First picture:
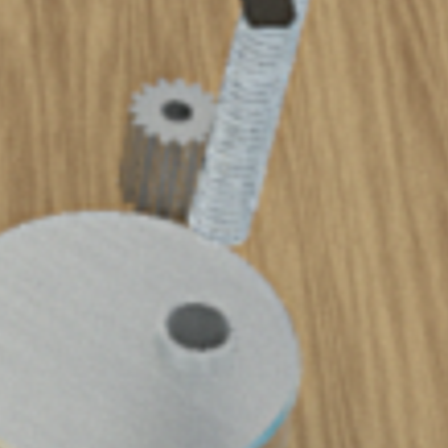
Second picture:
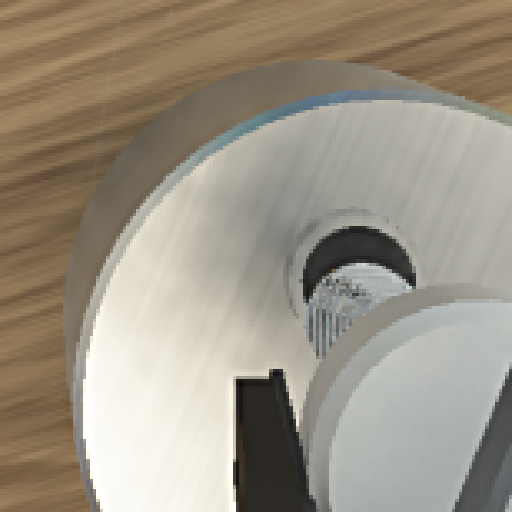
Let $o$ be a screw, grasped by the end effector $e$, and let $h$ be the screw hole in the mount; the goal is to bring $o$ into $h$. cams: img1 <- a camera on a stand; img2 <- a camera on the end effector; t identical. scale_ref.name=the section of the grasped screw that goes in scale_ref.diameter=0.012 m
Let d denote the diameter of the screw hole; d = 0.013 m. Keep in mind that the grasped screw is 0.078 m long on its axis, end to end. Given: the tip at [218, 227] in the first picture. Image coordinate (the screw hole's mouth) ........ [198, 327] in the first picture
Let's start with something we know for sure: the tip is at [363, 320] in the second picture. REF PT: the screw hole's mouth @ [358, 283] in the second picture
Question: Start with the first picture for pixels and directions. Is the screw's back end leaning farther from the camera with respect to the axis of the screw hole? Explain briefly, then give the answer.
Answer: Tip at [218, 227]
30 mm back along its center line: [249, 105]
If it were straight, that would be at [239, 109]
The difference has a component of 6.4 px farther from the camera
At about 3.62 px/mm, that's 6.4 / 3.62 = 1.8 mm
Its back end leans asin(1.8 / 30) = 3° that way, so its tip points closer to the camera
=> Yes
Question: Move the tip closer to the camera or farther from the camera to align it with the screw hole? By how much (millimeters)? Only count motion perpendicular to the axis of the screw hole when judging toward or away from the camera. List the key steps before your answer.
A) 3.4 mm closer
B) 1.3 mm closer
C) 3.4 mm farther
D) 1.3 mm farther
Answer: The first picture: tip at [218, 227], screw hole at [198, 327]
The second picture: tip at [363, 320], screw hole at [358, 283]
Let g be the gap along the axis, d the offset away from the first picture's camera, and s the offset to the right in the first picture
s ≈ 0.6 mm
In the first picture it looks 18.9 mm out along the axis: 0.71 g + 0.71 d = 18.9
In the second picture it looks 2.8 mm out along the axis: 0.23 g - 0.62 d - 0.75 s = 2.8
Solving: g = 23.2 mm, d = 3.4 mm
=> A
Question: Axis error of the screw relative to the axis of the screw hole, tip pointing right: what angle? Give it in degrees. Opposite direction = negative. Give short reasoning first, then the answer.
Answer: Tip at [218, 227]
30 mm back along its center line: [249, 105]
If it were straight, that would be at [239, 109]
The difference has a component of 9.3 px right
At about 5.4 px/mm, that's 9.3 / 5.4 = 1.7 mm
Its back end leans asin(1.7 / 30) = 3° that way, so its tip points left
=> -3
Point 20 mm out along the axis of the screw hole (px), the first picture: [211, 252]
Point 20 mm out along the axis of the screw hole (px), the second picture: [391, 316]
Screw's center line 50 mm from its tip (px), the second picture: [430, 407]
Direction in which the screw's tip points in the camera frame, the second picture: [0.06, 0.11, 0.99]
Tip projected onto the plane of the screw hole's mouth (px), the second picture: [328, 281]
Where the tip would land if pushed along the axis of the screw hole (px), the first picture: [203, 315]
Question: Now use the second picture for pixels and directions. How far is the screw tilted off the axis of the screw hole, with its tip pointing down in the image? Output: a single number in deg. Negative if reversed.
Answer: 3
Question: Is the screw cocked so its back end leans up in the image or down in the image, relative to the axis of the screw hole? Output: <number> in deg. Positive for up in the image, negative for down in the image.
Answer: 3
